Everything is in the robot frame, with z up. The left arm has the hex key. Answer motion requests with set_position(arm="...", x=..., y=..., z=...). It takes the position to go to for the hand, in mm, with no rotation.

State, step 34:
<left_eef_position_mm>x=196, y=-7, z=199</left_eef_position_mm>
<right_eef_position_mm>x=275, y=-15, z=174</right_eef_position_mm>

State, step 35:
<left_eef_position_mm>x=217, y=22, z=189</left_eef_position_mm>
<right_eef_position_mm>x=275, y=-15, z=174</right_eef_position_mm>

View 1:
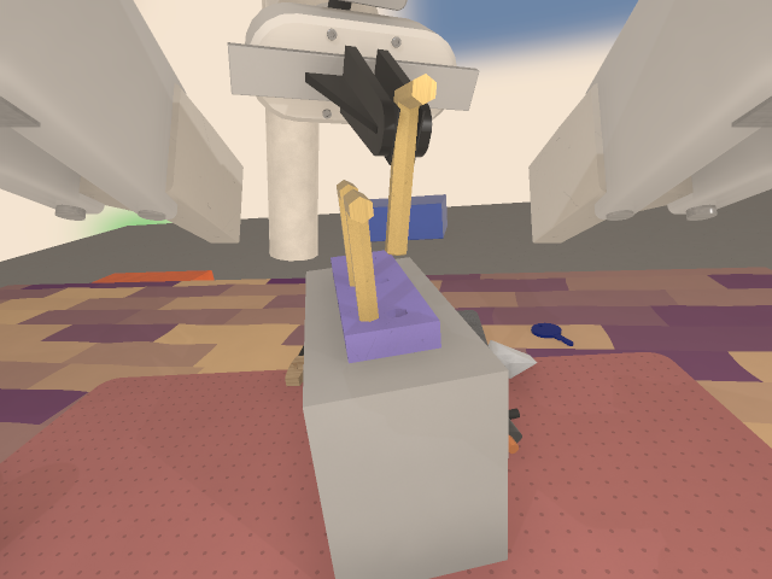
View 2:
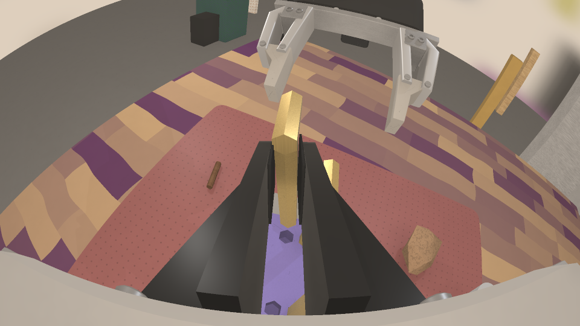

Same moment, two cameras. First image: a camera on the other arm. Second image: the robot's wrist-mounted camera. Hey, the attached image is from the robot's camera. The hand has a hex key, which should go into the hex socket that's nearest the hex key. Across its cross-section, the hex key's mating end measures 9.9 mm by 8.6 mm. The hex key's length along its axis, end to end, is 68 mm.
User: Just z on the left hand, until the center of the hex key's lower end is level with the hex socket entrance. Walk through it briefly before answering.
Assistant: Now at x=217, y=22, z=189
Move by x=0, y=0, z=-27
x: 217 + 0 = 217
y: 22 + 0 = 22
z: 189 - 27 = 162
Final answer: set_position(arm="left", x=217, y=22, z=162)
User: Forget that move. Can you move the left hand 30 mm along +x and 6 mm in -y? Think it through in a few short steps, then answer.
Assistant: Now at x=217, y=22, z=189
Move by x=30, y=-6, z=0
x: 217 + 30 = 247
y: 22 - 6 = 16
z: 189 + 0 = 189
Final answer: set_position(arm="left", x=247, y=16, z=189)
